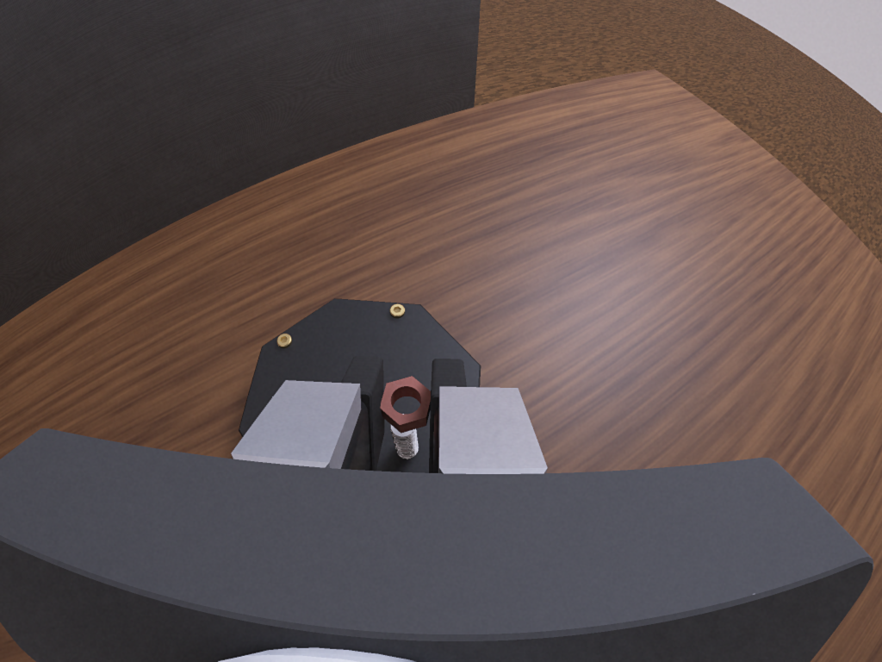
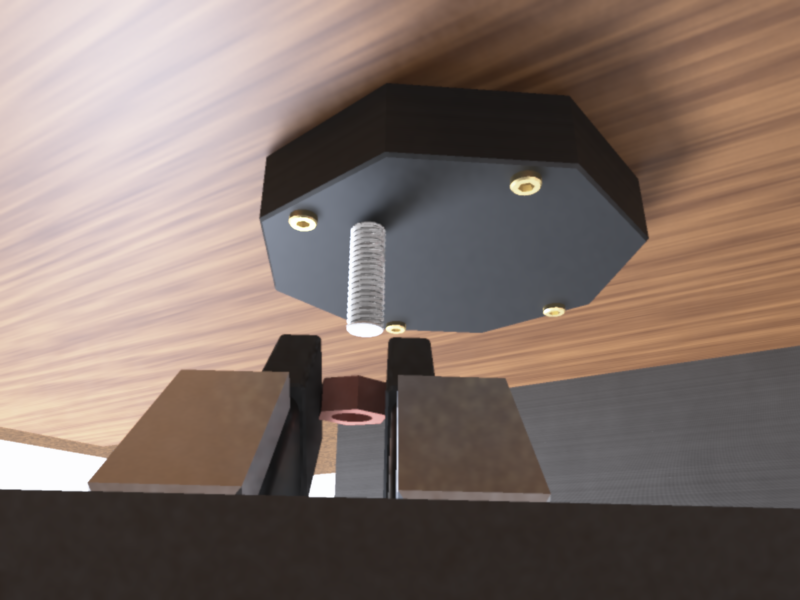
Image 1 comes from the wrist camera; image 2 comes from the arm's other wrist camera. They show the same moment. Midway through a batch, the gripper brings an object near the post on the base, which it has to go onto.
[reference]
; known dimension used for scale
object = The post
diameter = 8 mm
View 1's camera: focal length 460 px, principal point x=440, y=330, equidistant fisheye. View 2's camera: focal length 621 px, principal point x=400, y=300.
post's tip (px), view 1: x=402, y=425
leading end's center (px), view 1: x=407, y=409
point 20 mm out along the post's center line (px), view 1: x=397, y=400
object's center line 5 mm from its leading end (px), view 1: x=406, y=402
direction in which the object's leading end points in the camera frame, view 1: [-0.02, 0.53, 0.84]
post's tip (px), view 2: x=365, y=330
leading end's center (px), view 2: x=353, y=384
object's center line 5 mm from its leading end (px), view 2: x=352, y=408
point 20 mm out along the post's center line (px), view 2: x=362, y=424
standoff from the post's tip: 12 mm
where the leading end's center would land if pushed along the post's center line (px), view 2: x=355, y=331
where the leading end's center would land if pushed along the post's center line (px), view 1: x=409, y=423
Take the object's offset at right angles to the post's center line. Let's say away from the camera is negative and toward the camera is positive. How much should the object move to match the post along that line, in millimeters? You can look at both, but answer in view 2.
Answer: +1 mm
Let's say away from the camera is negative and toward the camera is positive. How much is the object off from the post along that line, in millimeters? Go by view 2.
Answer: -1 mm
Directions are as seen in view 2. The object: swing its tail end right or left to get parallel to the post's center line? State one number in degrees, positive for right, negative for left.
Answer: +1
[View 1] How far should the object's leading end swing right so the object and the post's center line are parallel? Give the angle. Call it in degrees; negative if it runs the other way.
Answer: +1
